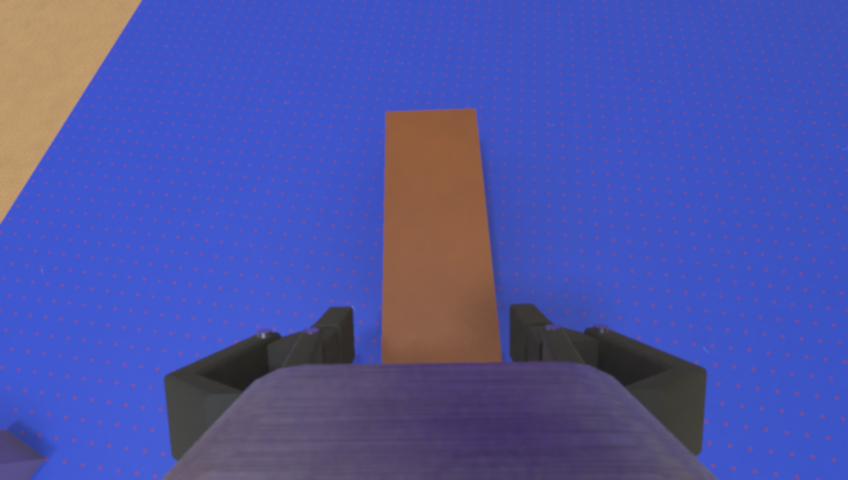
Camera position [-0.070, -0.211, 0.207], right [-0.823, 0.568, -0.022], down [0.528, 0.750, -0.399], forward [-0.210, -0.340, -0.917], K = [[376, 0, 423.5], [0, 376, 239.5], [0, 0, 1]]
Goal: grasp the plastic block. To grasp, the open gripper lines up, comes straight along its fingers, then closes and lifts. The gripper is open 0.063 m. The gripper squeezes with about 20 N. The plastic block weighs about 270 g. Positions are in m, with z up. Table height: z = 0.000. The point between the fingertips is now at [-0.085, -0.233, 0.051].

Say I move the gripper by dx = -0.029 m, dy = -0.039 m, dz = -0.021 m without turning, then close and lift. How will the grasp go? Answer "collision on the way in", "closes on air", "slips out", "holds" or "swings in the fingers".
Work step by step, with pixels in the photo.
Open fingertips: [373, 243] and [497, 241]
Their height above the table: 0.030 m
Way in: clear.
The fingers overlap it by 0.018 m from their tips.
Width at the pads: 0.050 m
Once gripped, the pads press on it head-on.
Weight: about 270 g
Center of mass: [435, 241]
The pads can hold that.
Answer: holds

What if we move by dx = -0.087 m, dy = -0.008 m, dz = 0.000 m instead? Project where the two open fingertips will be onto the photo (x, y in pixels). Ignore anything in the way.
[507, 210] and [644, 207]
